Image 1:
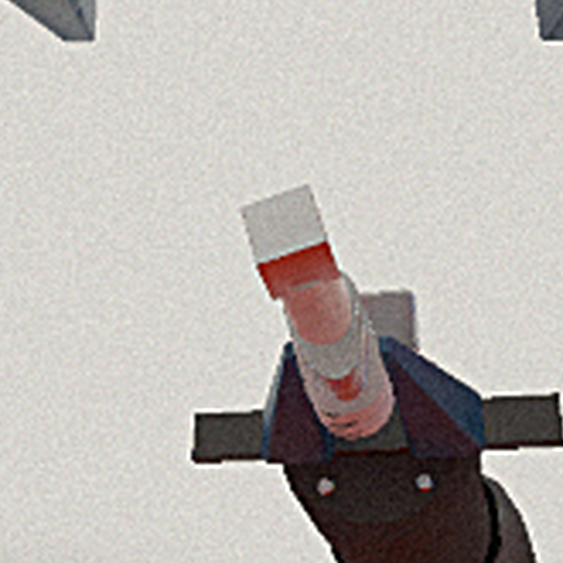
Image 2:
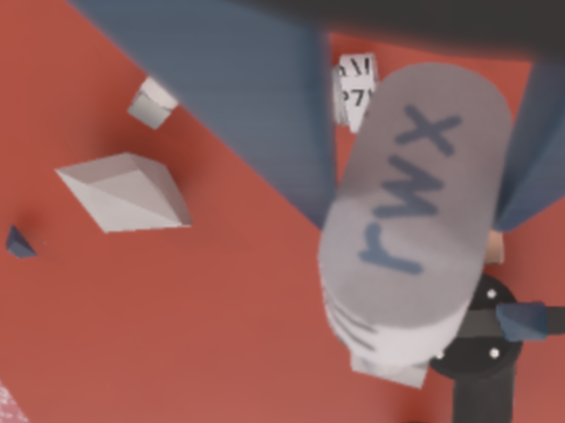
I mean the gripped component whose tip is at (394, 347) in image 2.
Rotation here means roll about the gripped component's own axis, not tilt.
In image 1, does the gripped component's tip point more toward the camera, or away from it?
Toward
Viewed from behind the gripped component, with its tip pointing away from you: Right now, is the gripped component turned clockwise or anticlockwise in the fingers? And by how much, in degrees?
Clockwise, 16°
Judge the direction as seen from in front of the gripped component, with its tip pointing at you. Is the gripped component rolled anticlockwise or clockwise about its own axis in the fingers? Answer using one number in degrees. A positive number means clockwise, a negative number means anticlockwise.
-16
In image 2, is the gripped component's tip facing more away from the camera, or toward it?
Away
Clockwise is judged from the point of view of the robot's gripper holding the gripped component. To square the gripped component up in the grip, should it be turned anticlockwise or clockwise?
Anticlockwise
